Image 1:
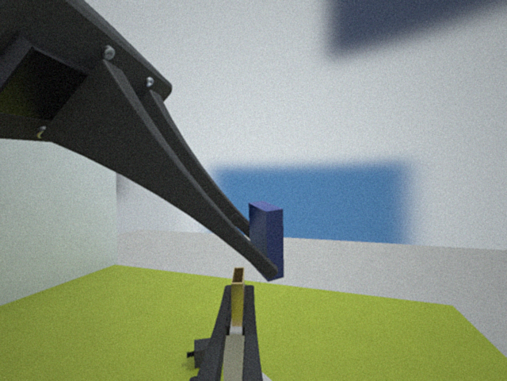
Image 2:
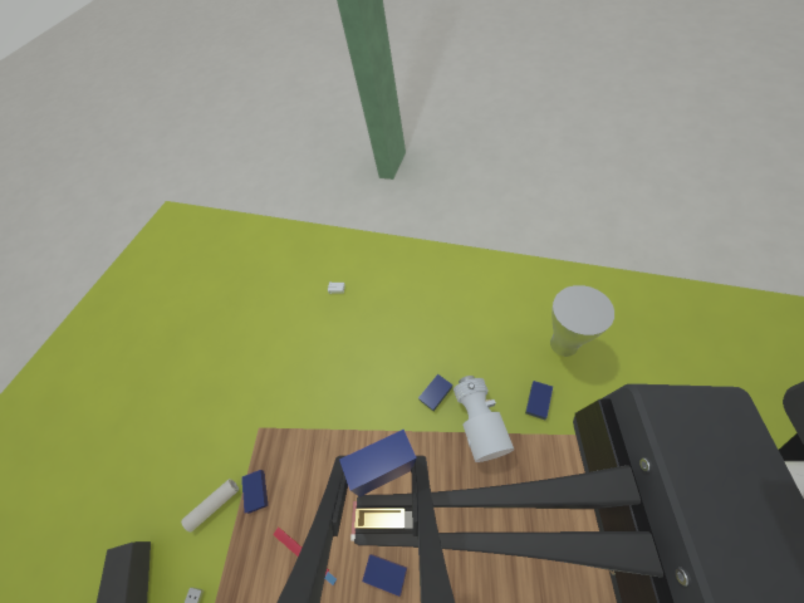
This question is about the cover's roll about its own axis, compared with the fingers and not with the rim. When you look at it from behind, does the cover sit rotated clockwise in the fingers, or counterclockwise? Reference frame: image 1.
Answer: counterclockwise

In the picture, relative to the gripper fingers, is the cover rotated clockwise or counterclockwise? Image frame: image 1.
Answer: It's rotated counterclockwise.

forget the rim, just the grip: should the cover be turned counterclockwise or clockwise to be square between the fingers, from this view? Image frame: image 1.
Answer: clockwise

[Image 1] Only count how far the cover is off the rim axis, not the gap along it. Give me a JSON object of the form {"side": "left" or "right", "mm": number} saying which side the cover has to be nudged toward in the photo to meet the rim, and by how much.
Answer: {"side": "left", "mm": 14}

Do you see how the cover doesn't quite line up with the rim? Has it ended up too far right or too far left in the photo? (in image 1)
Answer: It's ended up too far right.

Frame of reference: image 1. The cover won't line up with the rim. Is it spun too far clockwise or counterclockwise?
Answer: It's spun 24.5° too far counterclockwise.

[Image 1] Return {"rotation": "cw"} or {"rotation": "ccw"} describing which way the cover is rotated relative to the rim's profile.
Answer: {"rotation": "ccw"}

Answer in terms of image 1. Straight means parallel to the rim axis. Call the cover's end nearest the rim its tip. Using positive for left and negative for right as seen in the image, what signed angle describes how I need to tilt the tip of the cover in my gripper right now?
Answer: 1.9°

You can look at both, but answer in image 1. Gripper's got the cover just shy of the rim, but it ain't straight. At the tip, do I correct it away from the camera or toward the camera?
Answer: Toward

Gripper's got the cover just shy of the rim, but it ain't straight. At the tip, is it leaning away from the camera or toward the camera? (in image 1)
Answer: Away
